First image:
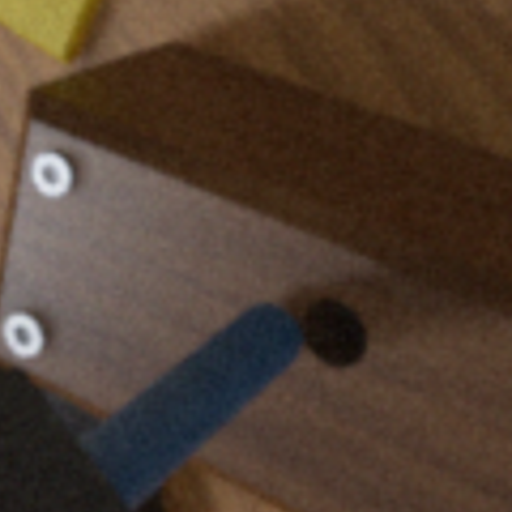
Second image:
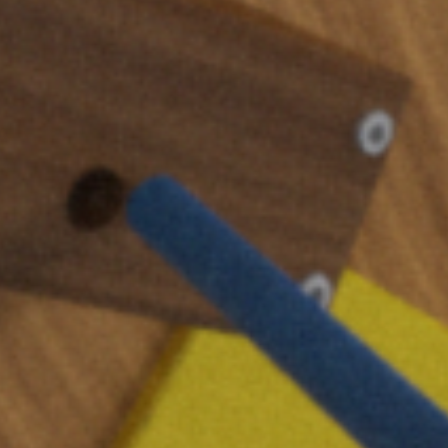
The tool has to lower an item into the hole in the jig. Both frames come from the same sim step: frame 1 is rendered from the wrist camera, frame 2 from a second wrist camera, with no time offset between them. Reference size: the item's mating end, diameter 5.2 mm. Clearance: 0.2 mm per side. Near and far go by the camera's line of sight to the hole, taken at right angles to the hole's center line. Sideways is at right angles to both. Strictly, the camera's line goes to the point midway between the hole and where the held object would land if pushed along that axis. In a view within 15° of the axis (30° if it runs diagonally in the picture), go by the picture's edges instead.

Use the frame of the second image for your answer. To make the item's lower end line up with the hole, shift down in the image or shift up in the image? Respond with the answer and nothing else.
down
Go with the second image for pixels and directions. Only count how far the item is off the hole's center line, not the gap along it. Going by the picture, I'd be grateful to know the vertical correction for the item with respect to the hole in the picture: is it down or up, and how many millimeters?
Down, 2.2 mm
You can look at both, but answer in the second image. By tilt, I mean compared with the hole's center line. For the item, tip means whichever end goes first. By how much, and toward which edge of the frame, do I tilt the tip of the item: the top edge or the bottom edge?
5° toward the bottom edge
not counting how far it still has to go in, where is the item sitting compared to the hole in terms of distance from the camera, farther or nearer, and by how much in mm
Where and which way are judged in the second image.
farther, 3.6 mm
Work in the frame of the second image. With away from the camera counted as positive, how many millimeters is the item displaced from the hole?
3.6 mm
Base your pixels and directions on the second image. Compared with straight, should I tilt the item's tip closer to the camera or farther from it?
Closer to the camera.
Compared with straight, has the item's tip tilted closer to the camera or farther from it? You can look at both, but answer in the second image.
Farther from the camera.
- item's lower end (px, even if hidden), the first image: (272,333)
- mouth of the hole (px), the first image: (333,333)
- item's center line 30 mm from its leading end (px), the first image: (128,455)
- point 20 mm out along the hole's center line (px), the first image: (214,412)
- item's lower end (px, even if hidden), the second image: (151,202)
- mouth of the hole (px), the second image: (94,199)
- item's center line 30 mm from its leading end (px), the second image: (344,376)
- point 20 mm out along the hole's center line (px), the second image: (240,298)
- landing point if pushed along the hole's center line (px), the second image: (138,194)
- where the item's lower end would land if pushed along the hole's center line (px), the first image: (283,326)
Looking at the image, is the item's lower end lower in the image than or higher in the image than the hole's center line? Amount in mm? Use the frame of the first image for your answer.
higher, 2.4 mm
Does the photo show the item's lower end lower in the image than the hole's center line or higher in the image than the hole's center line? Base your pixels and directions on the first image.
higher
